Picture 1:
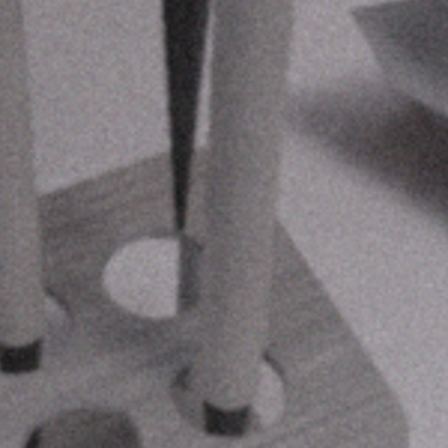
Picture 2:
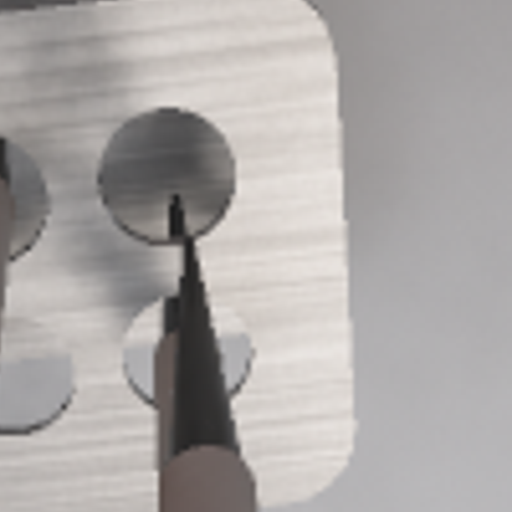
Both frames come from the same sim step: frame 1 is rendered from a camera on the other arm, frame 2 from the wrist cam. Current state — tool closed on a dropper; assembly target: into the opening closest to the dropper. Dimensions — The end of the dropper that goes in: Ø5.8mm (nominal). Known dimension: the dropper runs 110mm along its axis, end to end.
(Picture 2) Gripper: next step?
It's lined up and straight, so slide it straight in.
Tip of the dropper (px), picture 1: (180, 226)
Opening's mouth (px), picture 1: (158, 272)
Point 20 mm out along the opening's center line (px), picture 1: (159, 161)
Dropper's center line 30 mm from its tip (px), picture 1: (184, 41)
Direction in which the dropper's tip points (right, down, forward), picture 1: [-0.04, 0.58, 0.81]
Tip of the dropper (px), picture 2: (188, 244)
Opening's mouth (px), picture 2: (167, 178)
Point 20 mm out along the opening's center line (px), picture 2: (172, 259)
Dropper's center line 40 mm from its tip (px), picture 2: (204, 452)
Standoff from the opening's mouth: 10.6 mm
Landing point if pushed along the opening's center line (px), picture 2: (185, 202)
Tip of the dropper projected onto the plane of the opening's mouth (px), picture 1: (178, 283)
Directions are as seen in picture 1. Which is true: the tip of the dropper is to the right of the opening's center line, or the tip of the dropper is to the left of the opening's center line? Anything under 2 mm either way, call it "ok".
Right
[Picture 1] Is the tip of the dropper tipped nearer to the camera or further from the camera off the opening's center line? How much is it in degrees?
Further, 1 deg
